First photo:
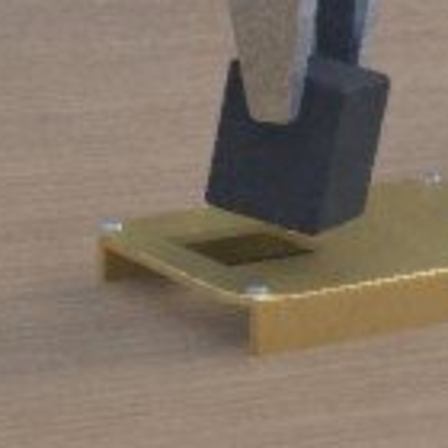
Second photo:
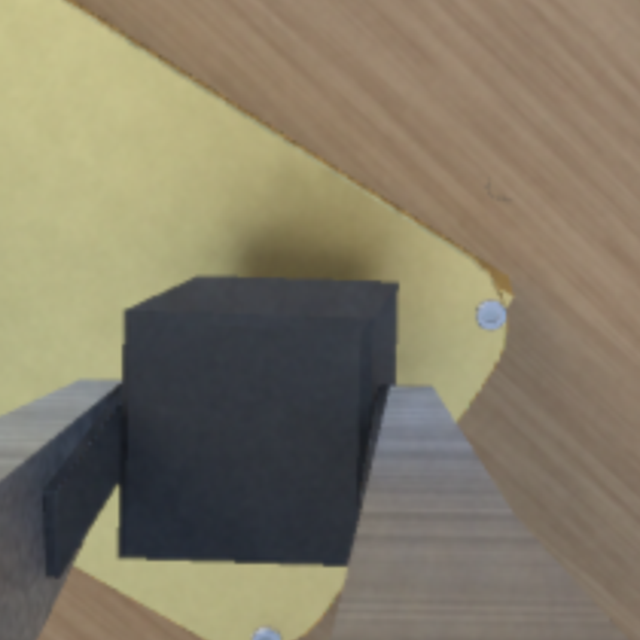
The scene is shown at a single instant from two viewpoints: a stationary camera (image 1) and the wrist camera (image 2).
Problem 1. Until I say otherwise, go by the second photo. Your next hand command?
Tilt the held peg's back end 6.3° right and 7.6° away from the camera, pivoting on its leading end. Twist it 31.9° clockwise, as seen from its back end. Move the held peg 3.9 mm left and 14.5 mm away from the camera. Then push it straight in.

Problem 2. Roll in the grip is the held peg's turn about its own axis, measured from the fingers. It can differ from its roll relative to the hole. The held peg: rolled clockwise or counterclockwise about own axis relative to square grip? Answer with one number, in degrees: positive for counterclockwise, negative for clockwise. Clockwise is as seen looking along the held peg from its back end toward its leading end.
-0.2
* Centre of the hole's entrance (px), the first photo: x=247, y=244
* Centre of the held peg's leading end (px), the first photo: x=284, y=212
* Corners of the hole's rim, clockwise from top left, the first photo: x=163, y=238, x=265, y=222, x=333, y=250, x=228, y=267
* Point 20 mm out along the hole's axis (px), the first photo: x=248, y=159
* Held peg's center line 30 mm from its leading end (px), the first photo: x=309, y=83
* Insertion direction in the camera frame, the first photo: [-0.03, 0.95, 0.30]
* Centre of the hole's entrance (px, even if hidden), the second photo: x=249, y=430
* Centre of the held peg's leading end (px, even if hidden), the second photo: x=297, y=376
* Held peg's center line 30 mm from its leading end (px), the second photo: x=250, y=432
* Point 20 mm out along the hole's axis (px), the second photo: x=227, y=492
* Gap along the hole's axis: 11.0 mm
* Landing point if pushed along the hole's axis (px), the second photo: x=305, y=349
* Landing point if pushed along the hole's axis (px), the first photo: x=283, y=259

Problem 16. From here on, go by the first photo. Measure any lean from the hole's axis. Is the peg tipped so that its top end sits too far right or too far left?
right

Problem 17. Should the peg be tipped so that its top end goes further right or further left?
left
